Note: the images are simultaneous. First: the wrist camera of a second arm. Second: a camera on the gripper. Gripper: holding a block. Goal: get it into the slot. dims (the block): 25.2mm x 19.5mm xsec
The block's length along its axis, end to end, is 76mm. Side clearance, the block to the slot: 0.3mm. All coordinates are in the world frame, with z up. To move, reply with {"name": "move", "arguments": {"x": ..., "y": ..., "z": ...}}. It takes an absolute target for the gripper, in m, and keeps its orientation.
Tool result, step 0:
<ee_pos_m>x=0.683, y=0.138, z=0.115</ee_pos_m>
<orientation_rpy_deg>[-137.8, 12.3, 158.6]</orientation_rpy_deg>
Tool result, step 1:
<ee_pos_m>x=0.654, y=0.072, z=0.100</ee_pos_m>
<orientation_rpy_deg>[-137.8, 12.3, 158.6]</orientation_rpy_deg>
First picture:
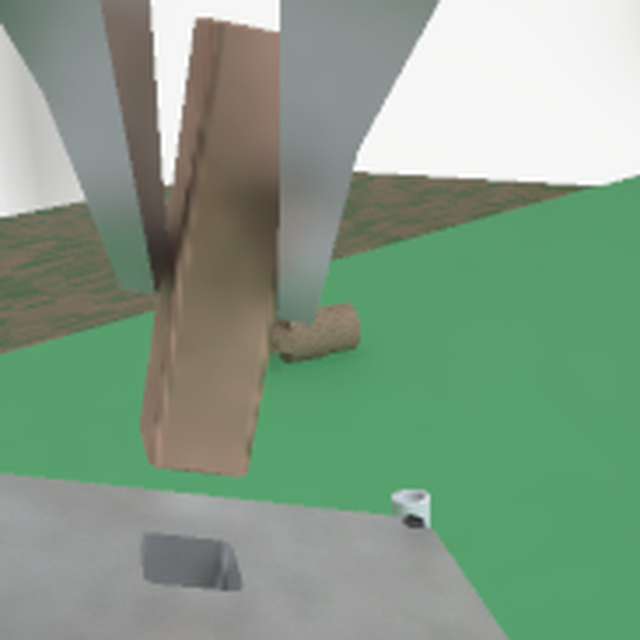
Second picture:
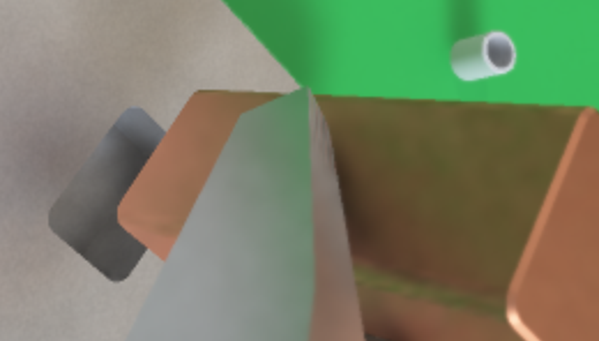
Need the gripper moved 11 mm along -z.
{"name": "move", "arguments": {"x": 0.654, "y": 0.072, "z": 0.089}}
